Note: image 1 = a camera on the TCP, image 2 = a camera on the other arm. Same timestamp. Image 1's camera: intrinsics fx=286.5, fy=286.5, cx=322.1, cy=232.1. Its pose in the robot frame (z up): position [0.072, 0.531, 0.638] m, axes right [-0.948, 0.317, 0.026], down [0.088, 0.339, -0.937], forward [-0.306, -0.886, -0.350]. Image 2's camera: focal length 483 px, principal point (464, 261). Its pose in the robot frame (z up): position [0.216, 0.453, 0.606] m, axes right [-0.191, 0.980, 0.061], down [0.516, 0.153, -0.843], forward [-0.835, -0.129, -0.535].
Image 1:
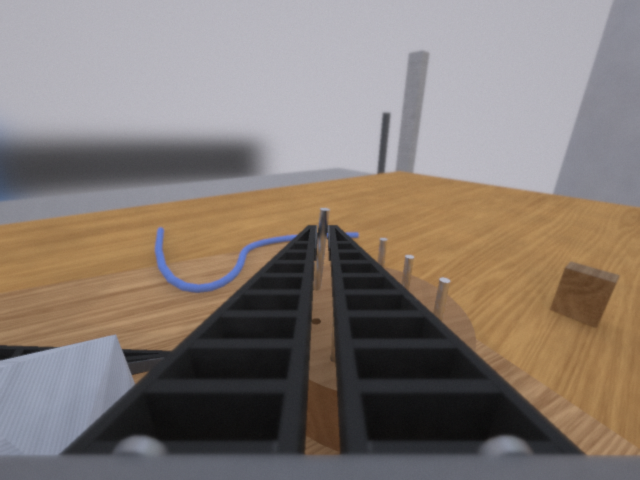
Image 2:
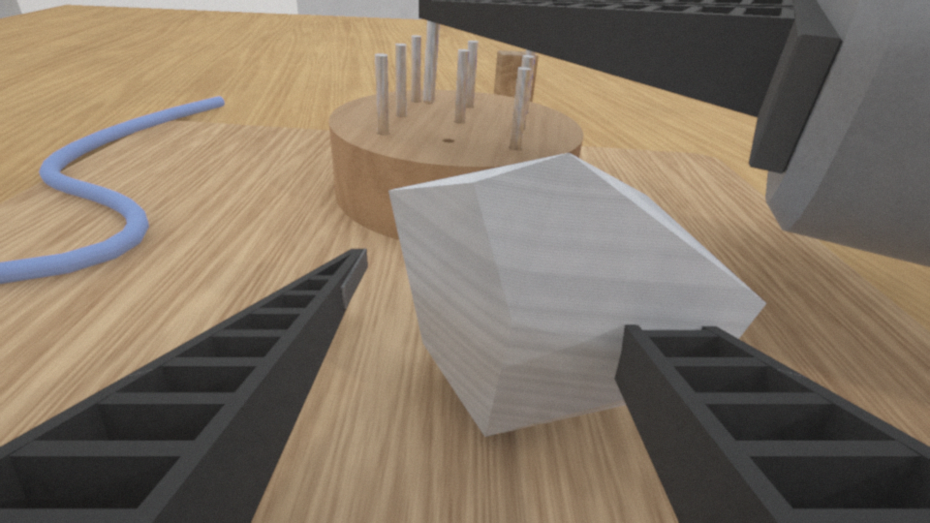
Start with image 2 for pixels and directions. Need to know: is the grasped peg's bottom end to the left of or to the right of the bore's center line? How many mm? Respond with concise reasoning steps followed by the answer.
Tip at (428, 104), bore at (448, 140)
Gap along the axis ≈ 12.3 mm
Pushed straight in, it lands at (427, 135)
Its miss has a component of 20.9 px left
Scale that way ≈ 2.52 px/mm
Offset = 20.9 / 2.52 = 8.3 mm
Answer: left, 8.3 mm
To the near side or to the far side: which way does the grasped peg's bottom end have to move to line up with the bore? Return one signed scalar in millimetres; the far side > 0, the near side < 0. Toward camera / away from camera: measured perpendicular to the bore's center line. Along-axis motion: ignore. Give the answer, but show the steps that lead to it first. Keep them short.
Image 2: tip at (428, 104), bore at (448, 140)
Image 1: tip at (316, 290), bore at (316, 321)
Let g be the gap along the axis, d the offset away from image 2's camera, and s the offset to the right in image 2
s ≈ -8.3 mm
In image 2 it looks 13.1 mm out along the axis: 0.95 g + 0.32 d + 0.01 s = 13.1
In image 1 it looks -0.2 mm across the axis (right is positive): 0.86 d + 0.52 s = -0.2
Solving: g = 12.3 mm, d = 4.8 mm
Answer: -4.8
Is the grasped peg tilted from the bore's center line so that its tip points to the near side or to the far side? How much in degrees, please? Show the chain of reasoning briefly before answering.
Tip at (428, 104)
20 mm back along its center line: (431, 48)
If it were straight, that would be at (429, 48)
The difference has a component of 0.5 px to the far side
At about 0.46 px/mm, that's 0.5 / 0.46 = 1.1 mm
Its back end leans asin(1.1 / 20) = 3° that way, so its tip points to the near side
Answer: near side, 3°
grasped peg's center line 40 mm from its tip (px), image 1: (323, 218)
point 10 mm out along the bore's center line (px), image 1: (316, 304)
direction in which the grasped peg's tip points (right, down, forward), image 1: [-0.10, 0.93, 0.35]
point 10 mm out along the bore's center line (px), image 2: (449, 115)
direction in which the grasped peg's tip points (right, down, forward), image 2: [-0.10, 0.87, 0.48]
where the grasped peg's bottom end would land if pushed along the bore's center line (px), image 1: (315, 309)
